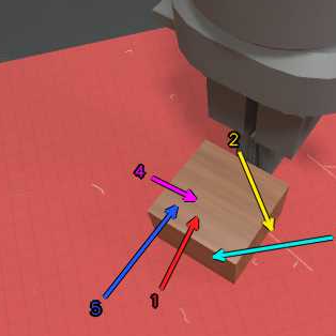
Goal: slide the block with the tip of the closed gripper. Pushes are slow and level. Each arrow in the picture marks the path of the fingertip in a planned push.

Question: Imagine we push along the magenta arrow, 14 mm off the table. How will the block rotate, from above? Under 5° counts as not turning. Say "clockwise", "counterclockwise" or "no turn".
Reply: no turn
